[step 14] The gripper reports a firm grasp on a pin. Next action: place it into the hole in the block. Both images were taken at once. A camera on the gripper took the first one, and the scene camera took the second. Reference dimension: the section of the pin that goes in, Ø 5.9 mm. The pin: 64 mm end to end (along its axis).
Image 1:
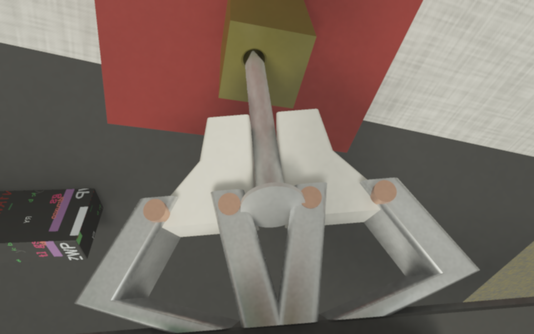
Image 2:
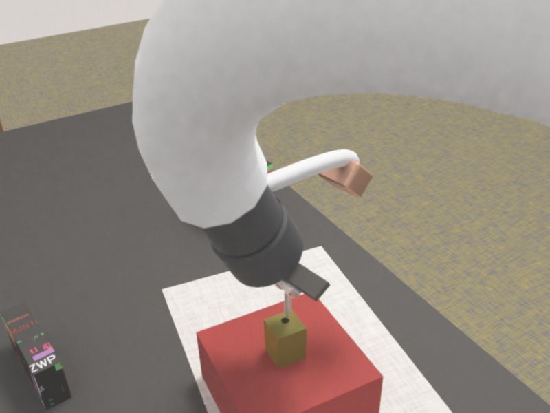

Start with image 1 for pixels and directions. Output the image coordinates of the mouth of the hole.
(254, 60)
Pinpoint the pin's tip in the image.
(253, 52)
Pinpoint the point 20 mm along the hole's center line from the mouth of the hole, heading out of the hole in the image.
(257, 95)
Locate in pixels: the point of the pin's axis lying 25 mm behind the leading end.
(258, 96)
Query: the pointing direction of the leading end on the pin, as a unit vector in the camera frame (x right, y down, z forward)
[-0.09, -0.71, 0.70]
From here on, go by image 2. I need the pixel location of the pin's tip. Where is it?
(287, 318)
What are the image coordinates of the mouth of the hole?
(285, 320)
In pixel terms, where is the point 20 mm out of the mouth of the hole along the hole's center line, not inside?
(284, 303)
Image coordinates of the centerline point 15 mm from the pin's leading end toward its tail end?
(287, 305)
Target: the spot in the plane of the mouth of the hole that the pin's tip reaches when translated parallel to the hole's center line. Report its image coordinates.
(287, 318)
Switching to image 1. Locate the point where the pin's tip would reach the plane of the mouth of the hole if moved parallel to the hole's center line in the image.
(253, 51)
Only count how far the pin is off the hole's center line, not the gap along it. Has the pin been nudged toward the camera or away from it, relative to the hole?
Toward it
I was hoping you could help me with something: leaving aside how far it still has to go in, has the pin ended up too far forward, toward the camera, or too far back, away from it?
forward
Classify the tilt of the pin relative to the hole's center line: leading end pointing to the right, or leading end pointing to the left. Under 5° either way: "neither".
neither
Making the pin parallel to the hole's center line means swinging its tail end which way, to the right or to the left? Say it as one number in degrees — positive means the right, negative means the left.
-1
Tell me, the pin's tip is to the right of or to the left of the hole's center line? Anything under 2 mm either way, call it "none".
none
